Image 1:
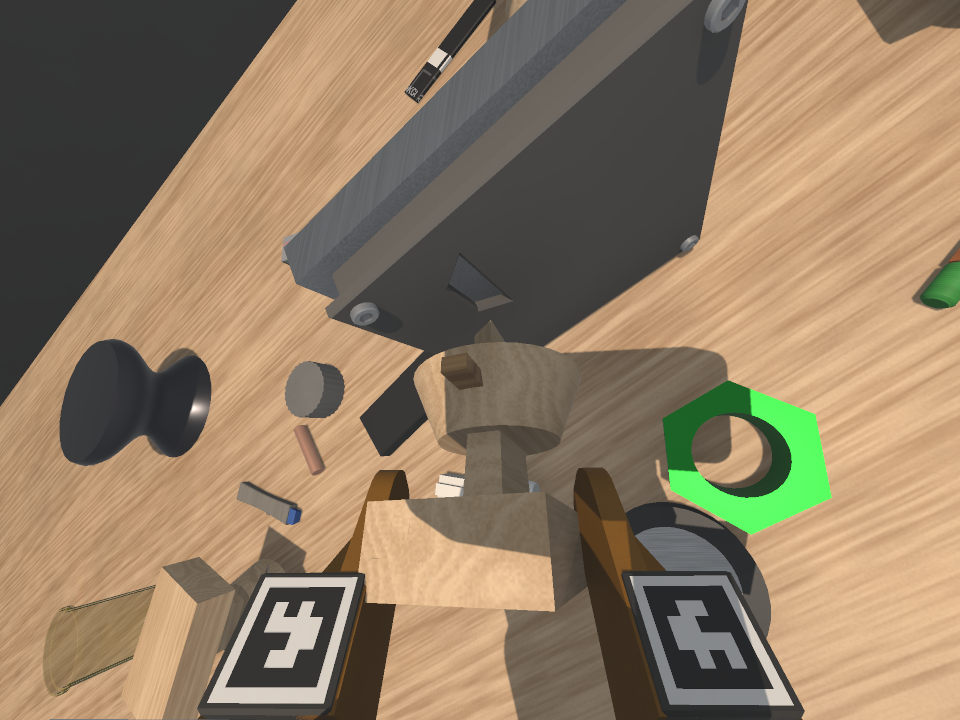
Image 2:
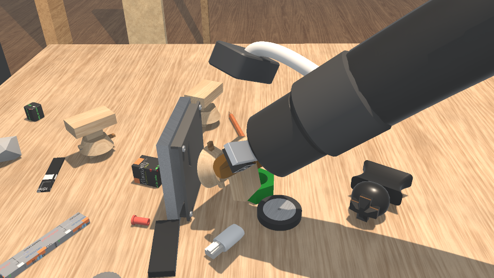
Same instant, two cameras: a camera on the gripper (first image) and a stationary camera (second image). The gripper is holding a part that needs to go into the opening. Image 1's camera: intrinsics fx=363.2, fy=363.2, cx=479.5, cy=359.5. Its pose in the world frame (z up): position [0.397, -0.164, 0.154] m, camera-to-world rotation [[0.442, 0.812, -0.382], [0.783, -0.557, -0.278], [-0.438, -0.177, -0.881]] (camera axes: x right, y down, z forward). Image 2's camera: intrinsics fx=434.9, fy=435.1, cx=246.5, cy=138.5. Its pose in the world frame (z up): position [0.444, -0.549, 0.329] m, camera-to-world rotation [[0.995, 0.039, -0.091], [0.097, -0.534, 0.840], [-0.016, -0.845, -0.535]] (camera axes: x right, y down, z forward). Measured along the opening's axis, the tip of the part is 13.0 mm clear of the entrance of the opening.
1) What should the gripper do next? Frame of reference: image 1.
Swing the part's tail end 24° right and 10° to the far side, pivoting on its tip. Roll it 9° counterclockwise, as seen from its tail end. Move the part 3.1 mm right and 9.3 mm to the near side. Then push it straight in.
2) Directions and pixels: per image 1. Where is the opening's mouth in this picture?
(476, 291)
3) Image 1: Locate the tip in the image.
(496, 346)
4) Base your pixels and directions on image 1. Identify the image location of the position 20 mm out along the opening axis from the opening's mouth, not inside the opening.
(511, 350)
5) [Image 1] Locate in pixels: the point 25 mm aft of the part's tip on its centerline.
(498, 433)
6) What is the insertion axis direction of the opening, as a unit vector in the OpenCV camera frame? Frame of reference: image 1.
[-0.44, -0.81, 0.38]
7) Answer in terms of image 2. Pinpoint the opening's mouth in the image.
(189, 156)
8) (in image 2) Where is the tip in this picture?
(201, 165)
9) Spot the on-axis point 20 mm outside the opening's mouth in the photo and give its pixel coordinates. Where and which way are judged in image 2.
(208, 156)
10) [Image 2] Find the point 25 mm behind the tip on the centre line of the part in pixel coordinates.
(220, 167)
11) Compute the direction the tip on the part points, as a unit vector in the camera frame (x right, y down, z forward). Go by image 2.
[-0.86, -0.02, 0.52]
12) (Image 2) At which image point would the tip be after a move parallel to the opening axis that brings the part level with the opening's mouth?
(189, 165)
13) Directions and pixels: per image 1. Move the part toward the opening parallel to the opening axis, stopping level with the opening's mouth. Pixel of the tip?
(475, 311)
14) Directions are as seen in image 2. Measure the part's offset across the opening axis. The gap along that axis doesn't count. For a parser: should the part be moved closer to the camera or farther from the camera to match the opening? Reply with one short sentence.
It should be moved closer to the camera.
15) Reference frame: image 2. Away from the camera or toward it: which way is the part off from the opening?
away
